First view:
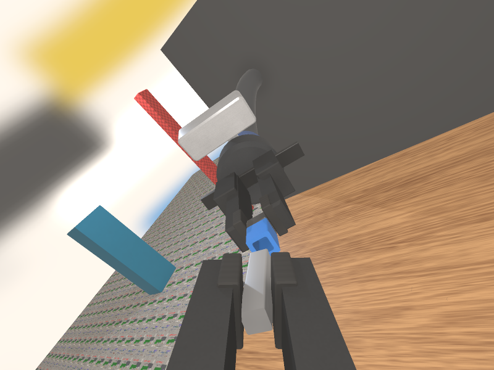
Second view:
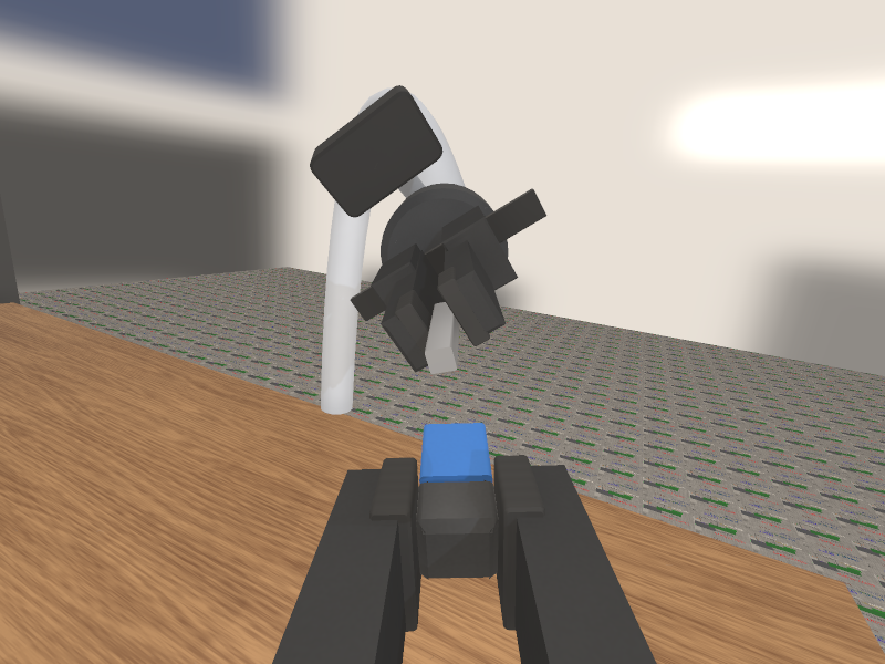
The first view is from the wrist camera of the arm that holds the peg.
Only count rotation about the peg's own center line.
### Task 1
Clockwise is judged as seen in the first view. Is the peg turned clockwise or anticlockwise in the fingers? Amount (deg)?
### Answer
anticlockwise, 18 deg
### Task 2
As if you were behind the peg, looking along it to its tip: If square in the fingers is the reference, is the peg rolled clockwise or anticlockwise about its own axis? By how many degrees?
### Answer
anticlockwise, 18 deg
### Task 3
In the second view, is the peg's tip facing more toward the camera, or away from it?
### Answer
toward
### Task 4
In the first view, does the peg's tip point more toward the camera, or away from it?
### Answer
away
